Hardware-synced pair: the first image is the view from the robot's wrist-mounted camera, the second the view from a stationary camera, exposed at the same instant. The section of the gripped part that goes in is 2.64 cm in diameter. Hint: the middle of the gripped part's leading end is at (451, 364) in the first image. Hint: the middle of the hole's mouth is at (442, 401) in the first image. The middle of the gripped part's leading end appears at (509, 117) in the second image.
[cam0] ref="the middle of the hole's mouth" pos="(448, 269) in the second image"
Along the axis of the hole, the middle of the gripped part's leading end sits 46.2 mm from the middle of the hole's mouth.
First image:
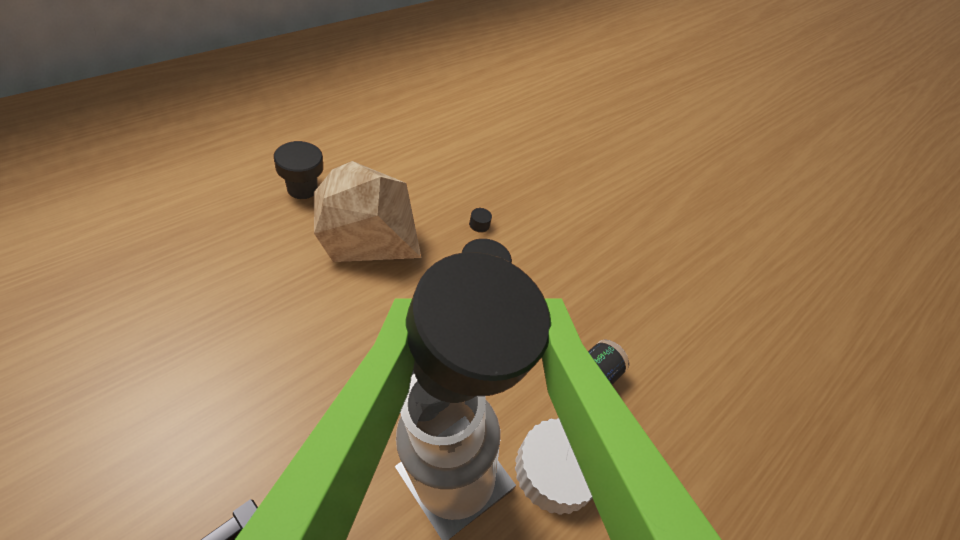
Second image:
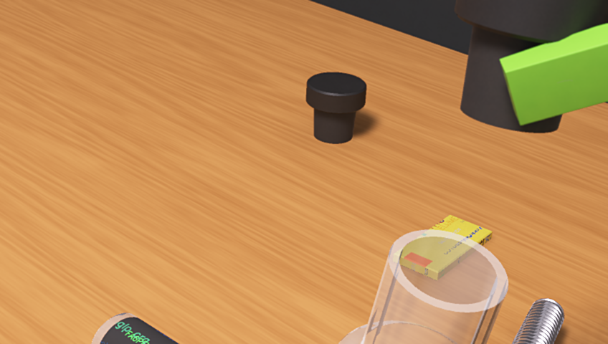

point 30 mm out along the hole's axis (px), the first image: (437, 371)
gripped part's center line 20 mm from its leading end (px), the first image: (469, 336)
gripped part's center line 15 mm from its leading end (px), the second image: (522, 58)
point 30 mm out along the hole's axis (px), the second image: (479, 180)
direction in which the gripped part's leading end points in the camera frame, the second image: [-0.15, 0.93, 0.33]
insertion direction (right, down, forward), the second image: [-0.19, 0.80, 0.58]
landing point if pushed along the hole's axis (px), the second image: (459, 257)
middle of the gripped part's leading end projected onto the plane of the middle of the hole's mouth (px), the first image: (456, 412)
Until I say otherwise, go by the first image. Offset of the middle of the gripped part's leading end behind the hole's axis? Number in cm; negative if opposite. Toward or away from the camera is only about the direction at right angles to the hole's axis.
-0.50
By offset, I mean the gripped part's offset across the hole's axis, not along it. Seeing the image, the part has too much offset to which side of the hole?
The right
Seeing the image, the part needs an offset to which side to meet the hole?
The left
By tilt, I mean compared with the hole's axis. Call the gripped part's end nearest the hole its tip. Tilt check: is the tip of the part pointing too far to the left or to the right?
left
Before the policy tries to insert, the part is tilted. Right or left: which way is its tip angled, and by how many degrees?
Left, 16 degrees
